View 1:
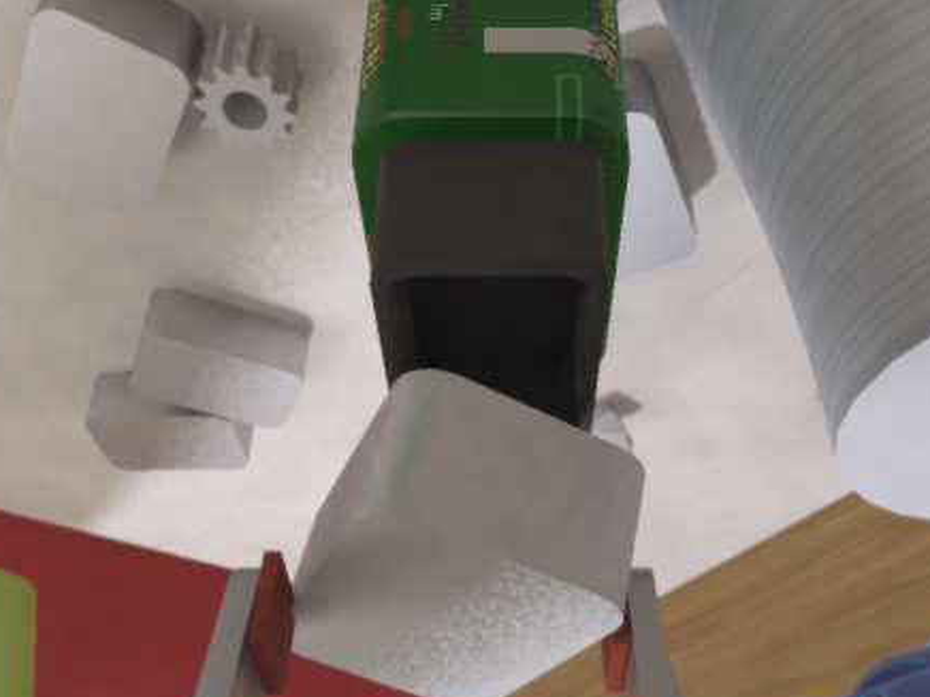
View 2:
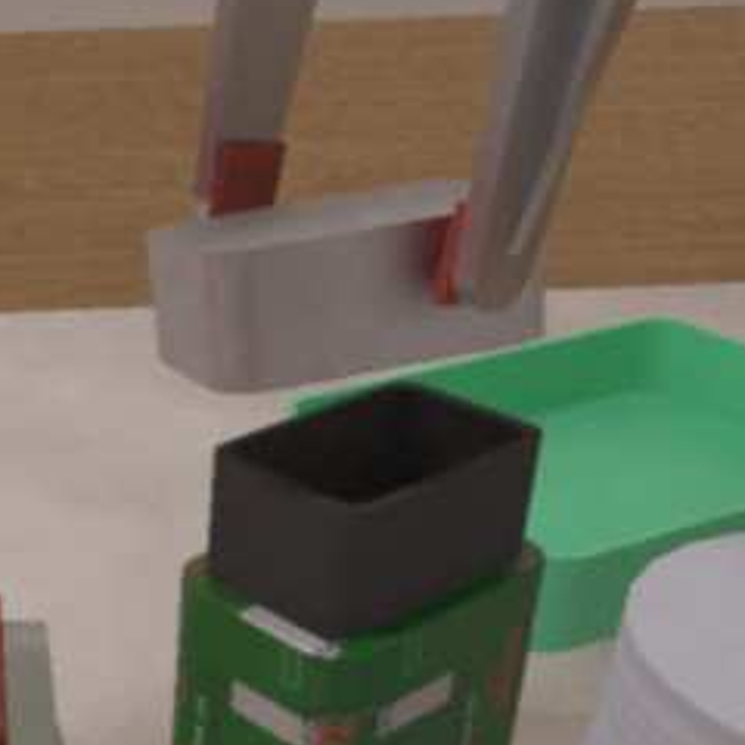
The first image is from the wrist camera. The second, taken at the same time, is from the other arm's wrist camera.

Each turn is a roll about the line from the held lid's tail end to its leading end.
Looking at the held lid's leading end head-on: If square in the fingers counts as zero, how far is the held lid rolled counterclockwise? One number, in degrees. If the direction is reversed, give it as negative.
24
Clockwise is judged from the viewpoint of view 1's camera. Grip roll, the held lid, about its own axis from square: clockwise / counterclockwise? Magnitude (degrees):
24° clockwise
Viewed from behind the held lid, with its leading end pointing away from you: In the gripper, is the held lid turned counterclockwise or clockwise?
clockwise
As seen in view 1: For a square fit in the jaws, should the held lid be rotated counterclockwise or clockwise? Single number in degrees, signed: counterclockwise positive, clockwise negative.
24
